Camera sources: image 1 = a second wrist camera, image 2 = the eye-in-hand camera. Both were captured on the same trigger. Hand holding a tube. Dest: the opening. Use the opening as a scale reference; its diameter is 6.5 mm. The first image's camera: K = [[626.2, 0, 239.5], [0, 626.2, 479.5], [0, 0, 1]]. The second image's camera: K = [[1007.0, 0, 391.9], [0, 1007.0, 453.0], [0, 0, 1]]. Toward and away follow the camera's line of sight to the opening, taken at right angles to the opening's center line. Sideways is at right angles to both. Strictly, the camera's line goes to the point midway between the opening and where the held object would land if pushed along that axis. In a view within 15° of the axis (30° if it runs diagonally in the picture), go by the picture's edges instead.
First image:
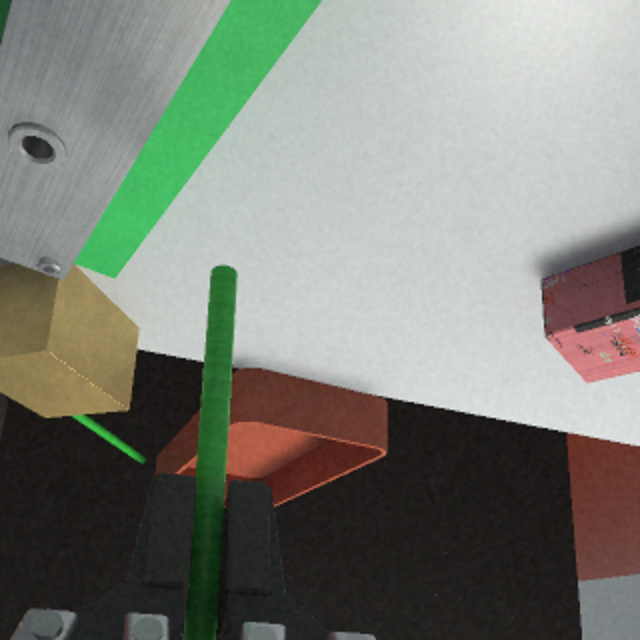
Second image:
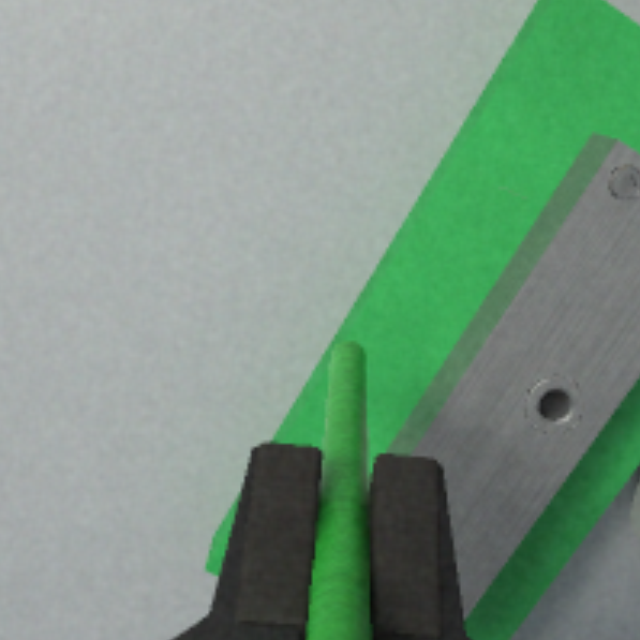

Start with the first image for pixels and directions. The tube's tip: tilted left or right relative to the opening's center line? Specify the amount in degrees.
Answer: 0°
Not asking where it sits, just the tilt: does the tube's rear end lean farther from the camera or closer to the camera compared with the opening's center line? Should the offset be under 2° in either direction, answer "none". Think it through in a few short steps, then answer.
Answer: Tip at (224, 273)
50 mm back along its center line: (210, 481)
If it were straight, that would be at (205, 483)
The difference has a component of 3.6 px closer to the camera
At about 1.53 px/mm, that's 3.6 / 1.53 = 2.4 mm
Its rear end leans asin(2.4 / 50) = 3° that way, so its tip points farther from the camera
Answer: closer
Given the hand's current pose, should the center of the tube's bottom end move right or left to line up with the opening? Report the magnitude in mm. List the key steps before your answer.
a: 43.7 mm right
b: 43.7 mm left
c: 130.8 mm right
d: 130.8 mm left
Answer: Tip at (224, 273), opening at (36, 150)
Gap along the axis ≈ 17.4 mm
Pushed straight in, it lands at (229, 209)
Its miss has a component of 199.6 px right
Scale that way ≈ 4.57 px/mm
Offset = 199.6 / 4.57 = 43.7 mm
Answer: b
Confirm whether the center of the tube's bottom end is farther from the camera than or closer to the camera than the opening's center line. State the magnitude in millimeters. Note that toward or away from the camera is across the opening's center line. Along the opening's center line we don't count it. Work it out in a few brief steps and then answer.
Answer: The first image: tip at (224, 273), opening at (36, 150)
The second image: tip at (348, 357), opening at (555, 406)
Let g be the gap along the axis, d the offset away from the first image's camera, and s the offset to the right in the first image
s ≈ 43.7 mm
In the first image it looks 11.1 mm out along the axis: 0.77 g + 0.63 d - 0.12 s = 11.1
In the second image it looks -26.4 mm out along the axis: 0.37 g - 0.62 d - 0.69 s = -26.4
Solving: g = 17.6 mm, d = 4.4 mm
Answer: 4.4 mm farther
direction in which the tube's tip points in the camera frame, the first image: [0.05, -0.95, 0.31]
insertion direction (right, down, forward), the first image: [0.07, -0.96, 0.27]
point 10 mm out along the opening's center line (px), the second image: (566, 423)
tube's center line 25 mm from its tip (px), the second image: (346, 408)
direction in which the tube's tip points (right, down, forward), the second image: [-0.03, -0.40, 0.92]
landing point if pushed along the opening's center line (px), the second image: (347, 332)
